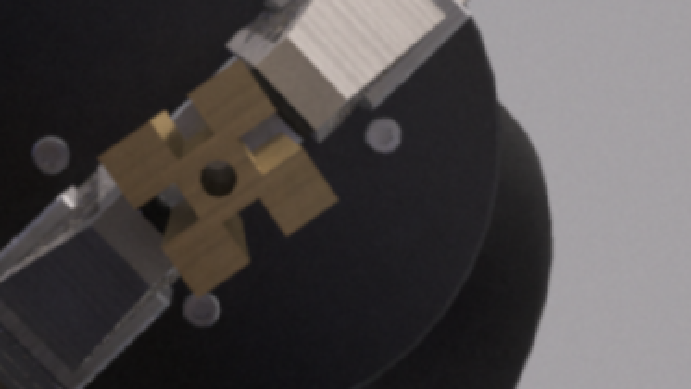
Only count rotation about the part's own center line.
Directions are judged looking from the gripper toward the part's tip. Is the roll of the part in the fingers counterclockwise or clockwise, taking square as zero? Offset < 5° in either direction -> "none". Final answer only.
counterclockwise
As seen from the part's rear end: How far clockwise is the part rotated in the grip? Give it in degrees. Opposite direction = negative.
-9
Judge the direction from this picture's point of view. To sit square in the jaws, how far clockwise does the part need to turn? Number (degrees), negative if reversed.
-9
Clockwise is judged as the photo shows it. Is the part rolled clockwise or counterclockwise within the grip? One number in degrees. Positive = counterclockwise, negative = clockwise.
-9
